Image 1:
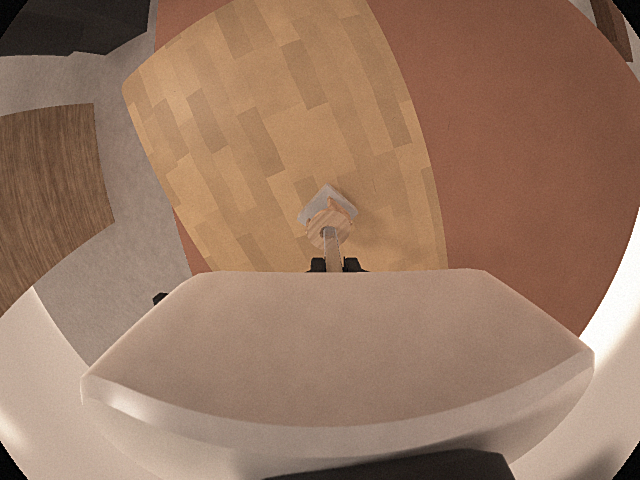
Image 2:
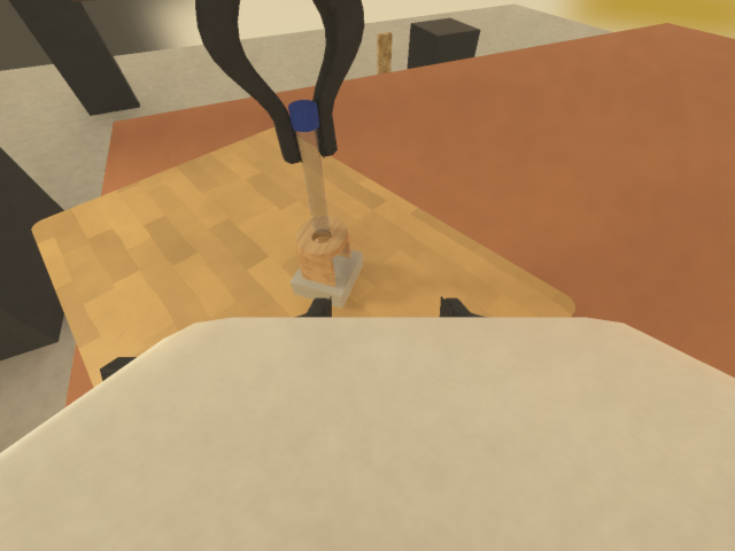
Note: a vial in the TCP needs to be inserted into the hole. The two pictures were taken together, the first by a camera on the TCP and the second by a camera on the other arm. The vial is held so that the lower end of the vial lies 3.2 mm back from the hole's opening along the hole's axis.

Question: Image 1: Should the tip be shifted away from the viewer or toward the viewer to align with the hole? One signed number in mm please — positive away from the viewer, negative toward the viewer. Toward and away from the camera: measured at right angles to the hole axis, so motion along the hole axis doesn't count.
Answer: 2.5
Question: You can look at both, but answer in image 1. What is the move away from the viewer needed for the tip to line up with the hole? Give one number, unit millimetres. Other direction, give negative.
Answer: 2.5
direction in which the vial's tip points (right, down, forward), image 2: [0.00, 0.63, 0.78]
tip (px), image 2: (321, 228)
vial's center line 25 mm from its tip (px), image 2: (316, 194)
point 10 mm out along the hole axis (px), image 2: (319, 223)
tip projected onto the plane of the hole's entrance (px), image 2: (322, 232)
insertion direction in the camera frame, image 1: [0.00, -0.45, 0.89]
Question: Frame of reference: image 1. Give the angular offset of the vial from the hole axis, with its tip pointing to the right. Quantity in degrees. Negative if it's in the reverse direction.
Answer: -1
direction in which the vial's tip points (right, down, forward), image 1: [-0.01, -0.45, 0.89]
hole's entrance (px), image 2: (321, 236)
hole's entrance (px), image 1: (327, 233)
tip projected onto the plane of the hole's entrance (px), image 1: (329, 230)
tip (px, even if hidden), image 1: (329, 231)
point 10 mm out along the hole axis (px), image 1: (328, 239)
